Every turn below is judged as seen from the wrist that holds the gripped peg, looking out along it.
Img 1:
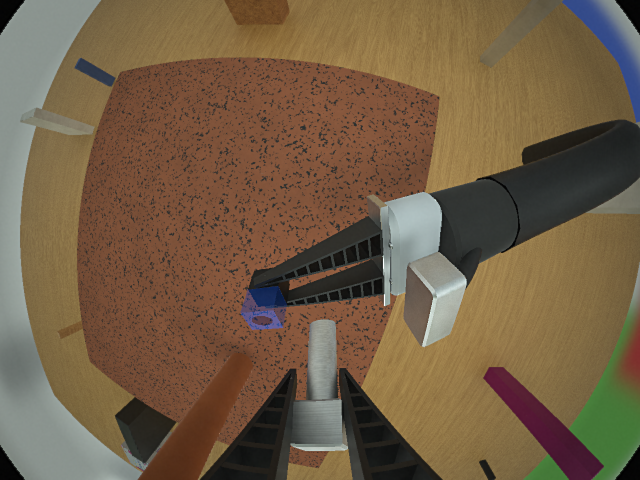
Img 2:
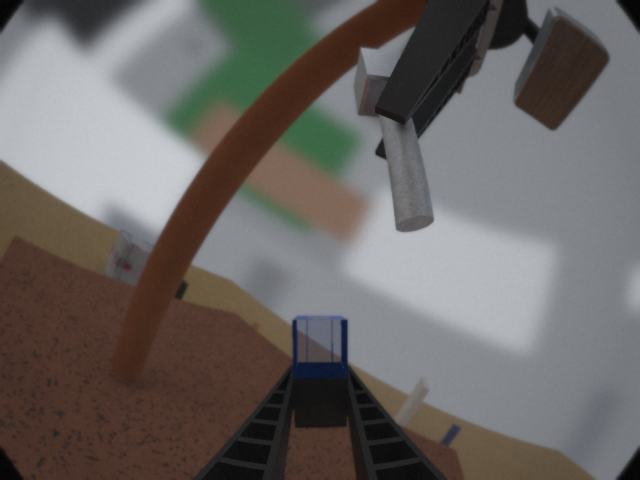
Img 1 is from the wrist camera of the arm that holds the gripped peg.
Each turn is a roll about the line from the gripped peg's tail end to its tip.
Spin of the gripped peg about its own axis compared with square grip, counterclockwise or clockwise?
Counterclockwise
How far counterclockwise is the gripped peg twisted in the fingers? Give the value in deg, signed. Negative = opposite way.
13
